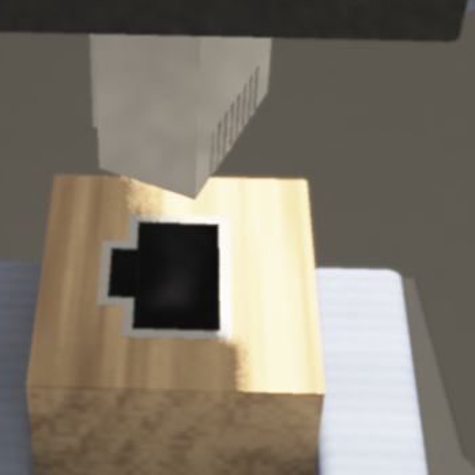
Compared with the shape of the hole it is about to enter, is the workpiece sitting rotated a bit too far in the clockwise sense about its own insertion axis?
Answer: Yes
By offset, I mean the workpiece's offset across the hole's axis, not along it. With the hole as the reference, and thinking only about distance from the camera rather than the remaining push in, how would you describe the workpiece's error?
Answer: Closer to the camera than the target
